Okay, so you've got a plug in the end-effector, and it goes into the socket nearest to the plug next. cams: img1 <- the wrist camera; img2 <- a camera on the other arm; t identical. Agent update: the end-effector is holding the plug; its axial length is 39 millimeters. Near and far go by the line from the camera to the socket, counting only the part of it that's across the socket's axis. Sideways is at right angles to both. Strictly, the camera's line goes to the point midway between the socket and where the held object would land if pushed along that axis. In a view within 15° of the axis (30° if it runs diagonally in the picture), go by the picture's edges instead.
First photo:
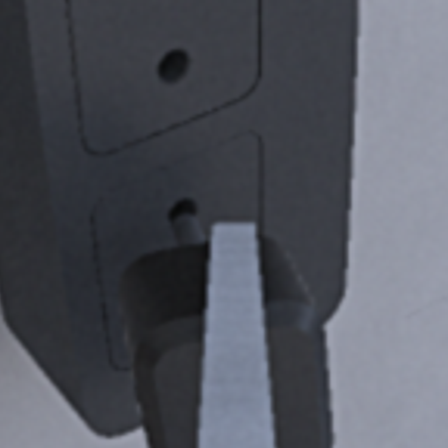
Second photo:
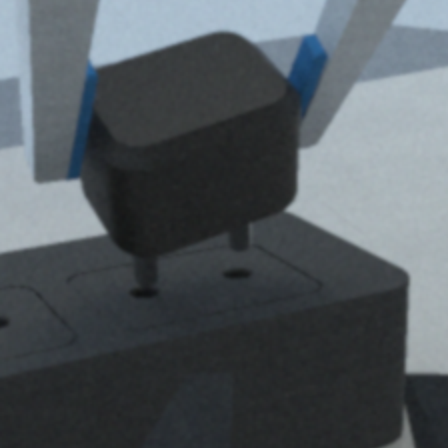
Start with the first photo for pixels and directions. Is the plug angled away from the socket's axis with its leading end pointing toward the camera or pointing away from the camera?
Away

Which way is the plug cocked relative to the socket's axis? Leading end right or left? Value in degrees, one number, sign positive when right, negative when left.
15

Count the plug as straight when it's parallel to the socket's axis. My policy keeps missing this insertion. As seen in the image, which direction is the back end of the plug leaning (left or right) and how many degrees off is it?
Left, 15 degrees

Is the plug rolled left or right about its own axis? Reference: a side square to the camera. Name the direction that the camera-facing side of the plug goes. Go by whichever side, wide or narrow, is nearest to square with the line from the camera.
Right

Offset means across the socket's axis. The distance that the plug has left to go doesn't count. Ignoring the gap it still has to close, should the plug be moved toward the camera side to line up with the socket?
No
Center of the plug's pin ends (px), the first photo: (191, 274)
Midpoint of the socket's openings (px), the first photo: (185, 256)
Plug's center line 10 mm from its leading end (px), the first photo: (202, 306)
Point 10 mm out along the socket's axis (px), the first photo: (220, 288)
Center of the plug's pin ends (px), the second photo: (194, 262)
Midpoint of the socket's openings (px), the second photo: (192, 282)
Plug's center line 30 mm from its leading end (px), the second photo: (185, 131)
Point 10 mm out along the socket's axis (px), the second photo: (189, 231)
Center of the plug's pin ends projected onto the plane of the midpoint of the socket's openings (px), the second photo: (195, 285)
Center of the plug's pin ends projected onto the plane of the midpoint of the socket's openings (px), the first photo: (176, 259)

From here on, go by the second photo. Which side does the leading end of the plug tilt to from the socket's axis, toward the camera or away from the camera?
Away
